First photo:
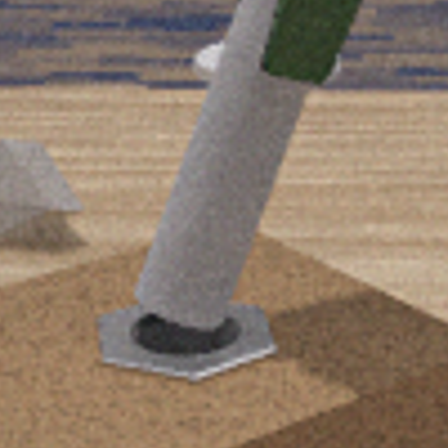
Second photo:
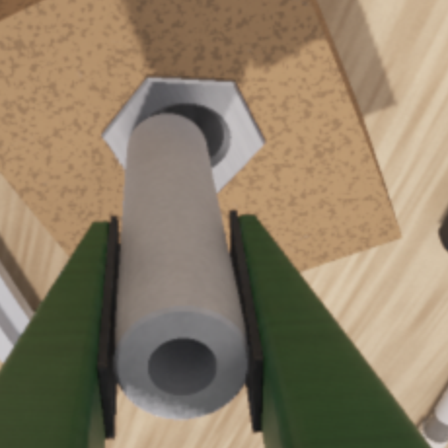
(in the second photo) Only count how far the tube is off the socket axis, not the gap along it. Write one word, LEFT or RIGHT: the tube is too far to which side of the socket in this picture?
LEFT

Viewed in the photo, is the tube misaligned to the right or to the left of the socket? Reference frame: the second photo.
Left

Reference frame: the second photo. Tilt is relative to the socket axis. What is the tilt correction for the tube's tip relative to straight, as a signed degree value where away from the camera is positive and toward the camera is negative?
-20°
